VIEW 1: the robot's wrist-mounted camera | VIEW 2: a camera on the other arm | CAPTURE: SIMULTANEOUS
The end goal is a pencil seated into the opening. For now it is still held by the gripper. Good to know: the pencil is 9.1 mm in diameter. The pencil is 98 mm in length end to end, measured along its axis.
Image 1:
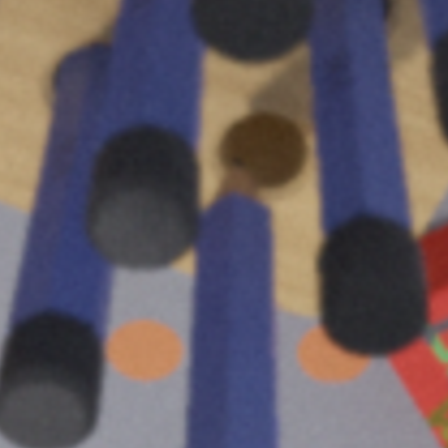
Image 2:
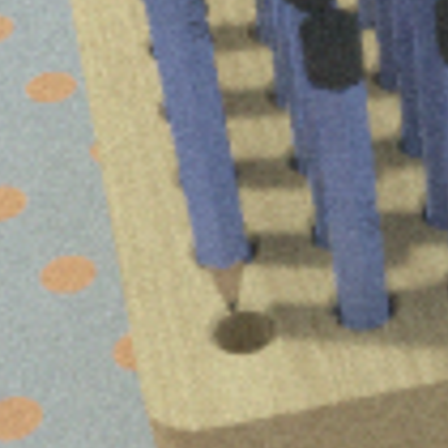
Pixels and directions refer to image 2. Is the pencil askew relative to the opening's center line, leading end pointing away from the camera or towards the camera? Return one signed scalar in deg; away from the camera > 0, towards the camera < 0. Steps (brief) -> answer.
If it were straight, the pencil would be seen about 46° from end-on
It's seen about 46° from end-on
Its back end leans 46 - 46 = 0°
Answer: 0

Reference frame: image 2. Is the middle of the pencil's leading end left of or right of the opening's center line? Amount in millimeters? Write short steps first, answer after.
Leading end at (233, 311), opening at (244, 328)
Gap along the axis ≈ 1.7 mm
Pushed straight in, it lands at (235, 318)
Its miss has a component of 7.0 px left
Scale that way ≈ 6.1 px/mm
Offset = 7.0 / 6.1 = 1.1 mm
Answer: left, 1.1 mm

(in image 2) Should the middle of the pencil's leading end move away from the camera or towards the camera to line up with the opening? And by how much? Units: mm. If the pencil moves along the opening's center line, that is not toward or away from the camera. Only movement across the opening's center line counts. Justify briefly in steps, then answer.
Image 2: leading end at (233, 311), opening at (244, 328)
Image 1: leading end at (237, 162), opening at (263, 156)
Let g be the gap along the axis, d the offset away from image 2's camera, and s the offset to the right in image 2
s ≈ -1.1 mm
In image 2 it looks 3.1 mm out along the axis: 0.71 g + 0.71 d = 3.1
In image 1 it looks 0.6 mm out along the axis: 0.5 g - 0.4 d - 0.77 s = 0.6
Solving: g = 1.7 mm, d = 2.7 mm
Answer: towards, 2.7 mm
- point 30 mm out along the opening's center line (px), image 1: (265, 306)
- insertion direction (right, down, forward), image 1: [-0.01, -0.48, 0.88]
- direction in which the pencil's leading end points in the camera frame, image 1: [-0.01, -0.48, 0.88]
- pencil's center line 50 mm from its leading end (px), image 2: (186, 71)
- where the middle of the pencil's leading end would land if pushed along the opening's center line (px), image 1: (237, 154)
